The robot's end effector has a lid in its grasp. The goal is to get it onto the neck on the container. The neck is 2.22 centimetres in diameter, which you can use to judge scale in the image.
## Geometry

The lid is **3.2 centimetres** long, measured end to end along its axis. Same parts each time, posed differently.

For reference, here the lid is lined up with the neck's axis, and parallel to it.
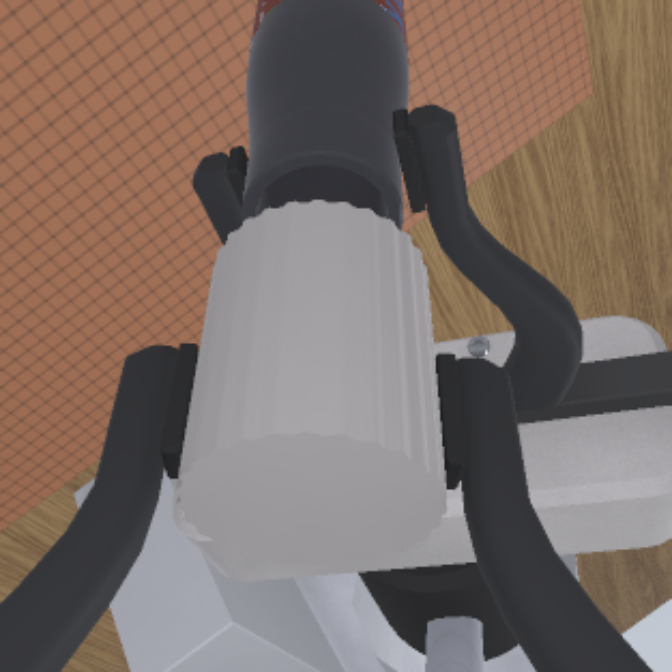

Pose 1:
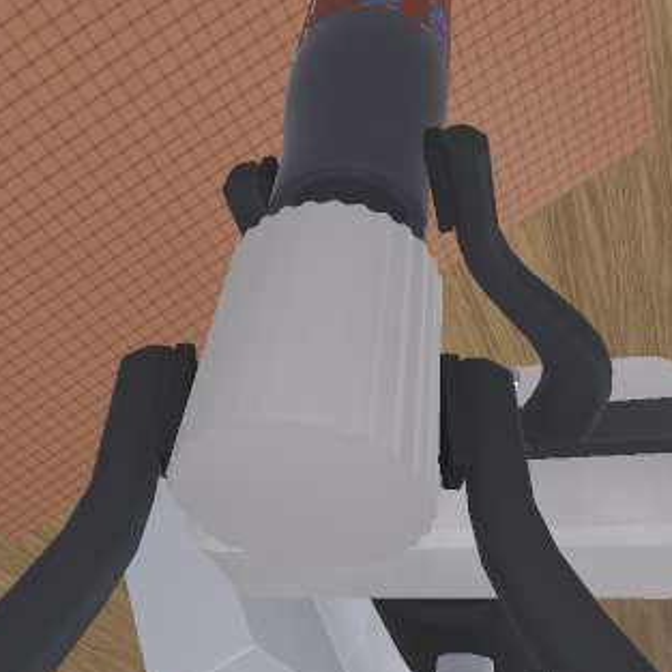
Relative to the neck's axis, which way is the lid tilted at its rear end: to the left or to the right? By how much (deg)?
0°
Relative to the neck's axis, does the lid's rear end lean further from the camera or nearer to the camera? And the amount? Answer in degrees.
0°
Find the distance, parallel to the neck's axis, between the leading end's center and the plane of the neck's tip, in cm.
1.11 cm
